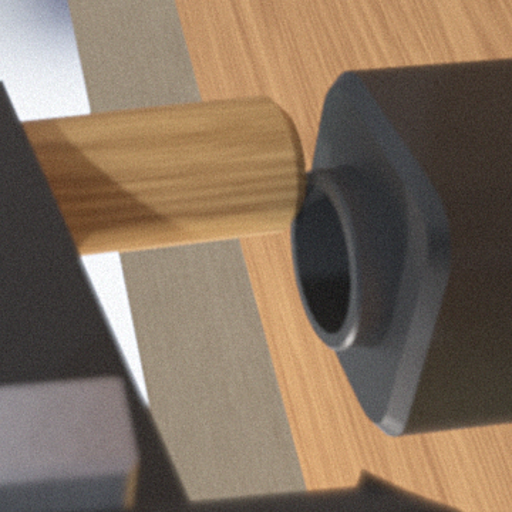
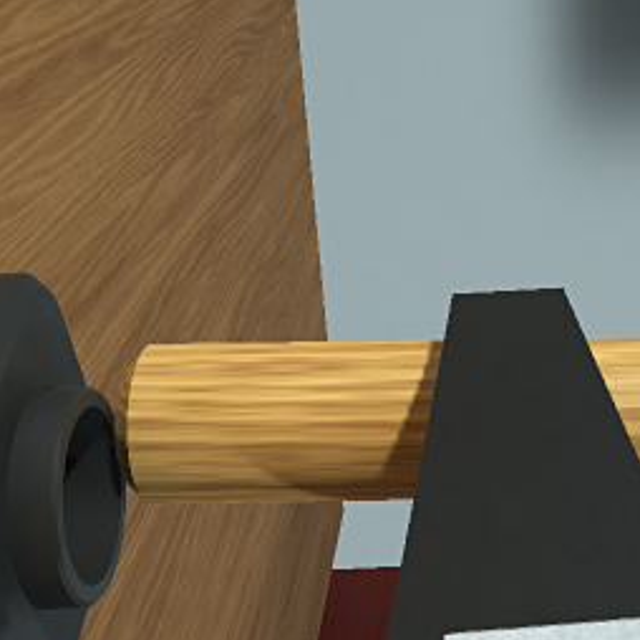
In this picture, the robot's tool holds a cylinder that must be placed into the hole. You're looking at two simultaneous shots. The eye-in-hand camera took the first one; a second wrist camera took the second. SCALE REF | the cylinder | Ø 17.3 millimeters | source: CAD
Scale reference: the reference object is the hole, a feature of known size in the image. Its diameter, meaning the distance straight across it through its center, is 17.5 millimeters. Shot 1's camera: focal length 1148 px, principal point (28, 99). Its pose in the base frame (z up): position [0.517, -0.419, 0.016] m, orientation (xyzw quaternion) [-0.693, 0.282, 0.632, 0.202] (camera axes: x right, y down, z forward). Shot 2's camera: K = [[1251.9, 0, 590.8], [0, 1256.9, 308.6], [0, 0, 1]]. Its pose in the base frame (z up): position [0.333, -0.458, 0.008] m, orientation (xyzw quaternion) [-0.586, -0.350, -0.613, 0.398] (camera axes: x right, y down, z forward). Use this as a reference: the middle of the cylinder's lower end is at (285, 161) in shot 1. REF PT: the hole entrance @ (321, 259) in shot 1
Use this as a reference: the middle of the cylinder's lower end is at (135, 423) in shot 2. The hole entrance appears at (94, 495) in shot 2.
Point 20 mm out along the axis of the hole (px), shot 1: (155, 275)
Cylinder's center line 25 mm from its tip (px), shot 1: (90, 183)
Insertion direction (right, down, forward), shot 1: [0.99, -0.08, 0.12]
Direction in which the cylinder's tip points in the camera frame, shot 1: [0.98, -0.10, 0.15]
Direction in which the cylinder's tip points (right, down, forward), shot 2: [-1.00, 0.01, -0.04]
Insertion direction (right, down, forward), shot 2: [-1.00, 0.04, -0.07]
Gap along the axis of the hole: 0.4 mm
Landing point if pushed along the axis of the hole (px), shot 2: (131, 424)
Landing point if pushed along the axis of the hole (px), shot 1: (288, 161)

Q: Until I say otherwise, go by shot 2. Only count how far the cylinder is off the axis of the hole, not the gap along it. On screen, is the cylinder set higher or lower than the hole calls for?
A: higher

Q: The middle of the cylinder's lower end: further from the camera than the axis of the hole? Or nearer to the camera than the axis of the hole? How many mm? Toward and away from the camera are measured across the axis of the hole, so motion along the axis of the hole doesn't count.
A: Further, 12.3 mm

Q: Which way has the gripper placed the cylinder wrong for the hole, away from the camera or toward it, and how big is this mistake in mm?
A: Away from the camera, 12.3 mm.

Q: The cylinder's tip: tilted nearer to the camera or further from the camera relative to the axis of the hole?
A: Further

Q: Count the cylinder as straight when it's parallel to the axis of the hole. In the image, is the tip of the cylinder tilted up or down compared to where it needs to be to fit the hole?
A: up

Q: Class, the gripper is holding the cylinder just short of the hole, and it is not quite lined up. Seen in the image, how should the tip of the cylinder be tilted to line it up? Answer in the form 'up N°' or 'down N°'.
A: down 2°
